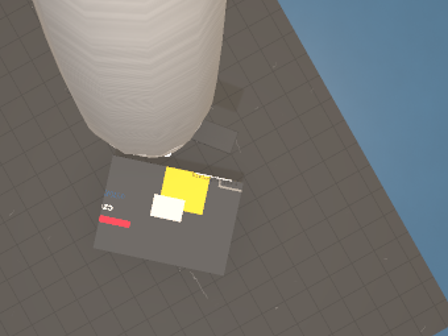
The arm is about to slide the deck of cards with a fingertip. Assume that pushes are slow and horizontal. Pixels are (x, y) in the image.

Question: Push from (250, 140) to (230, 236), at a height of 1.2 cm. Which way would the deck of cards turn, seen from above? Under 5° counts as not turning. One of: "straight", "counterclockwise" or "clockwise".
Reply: clockwise
